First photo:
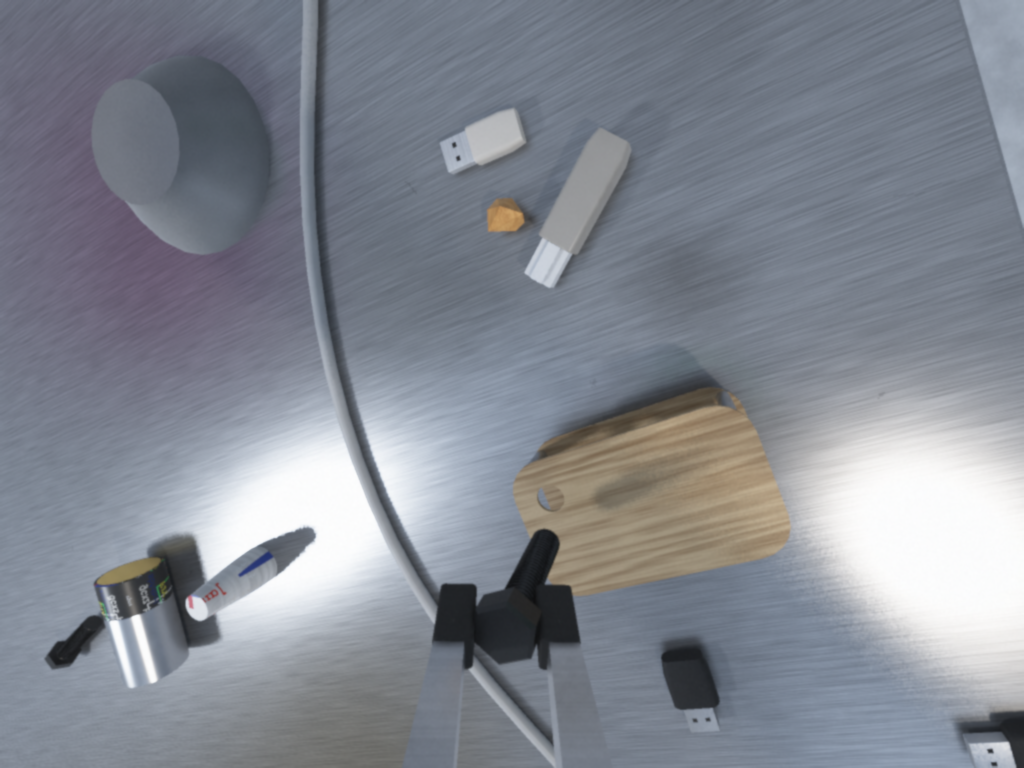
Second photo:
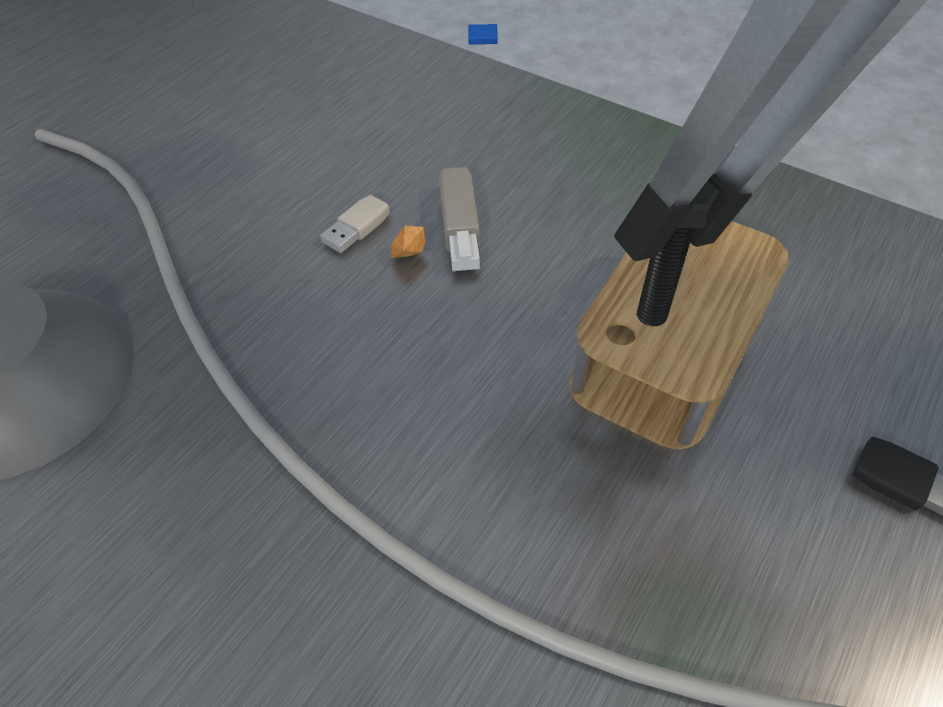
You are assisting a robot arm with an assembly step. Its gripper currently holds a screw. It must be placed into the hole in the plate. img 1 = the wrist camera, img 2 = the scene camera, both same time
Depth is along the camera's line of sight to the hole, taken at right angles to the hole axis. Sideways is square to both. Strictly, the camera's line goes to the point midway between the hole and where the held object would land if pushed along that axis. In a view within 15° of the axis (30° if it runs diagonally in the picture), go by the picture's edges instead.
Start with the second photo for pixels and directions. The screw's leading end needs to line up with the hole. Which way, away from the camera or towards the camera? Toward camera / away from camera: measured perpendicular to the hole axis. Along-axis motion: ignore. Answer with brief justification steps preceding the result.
The second photo: tip at [651, 315], hole at [621, 333]
The first photo: tip at [546, 541], hole at [550, 498]
Let g be the gap along the axis, d the offset away from the second photo's camera, and s the offset to the right in the second photo
s ≈ 8.3 mm
In the second photo it looks 7.7 mm out along the axis: 0.64 g + 0.77 d - 0.02 s = 7.7
In the first photo it looks 13.1 mm out along the axis: 0.45 g - 0.8 d + 0.4 s = 13.1
Solving: g = 16.1 mm, d = -3.2 mm
Answer: Away
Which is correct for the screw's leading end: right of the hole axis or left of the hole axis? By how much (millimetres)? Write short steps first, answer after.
Tip at [651, 315], hole at [621, 333]
Gap along the axis ≈ 16.1 mm
Pushed straight in, it lands at [643, 346]
Its miss has a component of 24.6 px right
Scale that way ≈ 2.98 px/mm
Offset = 24.6 / 2.98 = 8.3 mm
Answer: Right, 8.3 mm
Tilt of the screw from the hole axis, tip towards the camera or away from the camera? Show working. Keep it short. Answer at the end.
Tip at [651, 315]
30 mm back along its center line: [670, 246]
If it were straight, that would be at [670, 249]
The difference has a component of 2.9 px away from the camera
At about 2.42 px/mm, that's 2.9 / 2.42 = 1.2 mm
Its back end leans asin(1.2 / 30) = 2° that way, so its tip points towards the camera
Answer: Towards
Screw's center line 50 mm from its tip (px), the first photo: [503, 633]
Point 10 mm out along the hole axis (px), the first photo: [543, 509]
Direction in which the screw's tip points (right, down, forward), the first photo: [0.27, -0.16, 0.95]
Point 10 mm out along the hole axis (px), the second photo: [625, 314]
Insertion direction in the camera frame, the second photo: [0.02, 0.60, 0.80]
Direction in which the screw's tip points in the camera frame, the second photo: [0.01, 0.63, 0.78]
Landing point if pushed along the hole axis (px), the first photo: [556, 521]
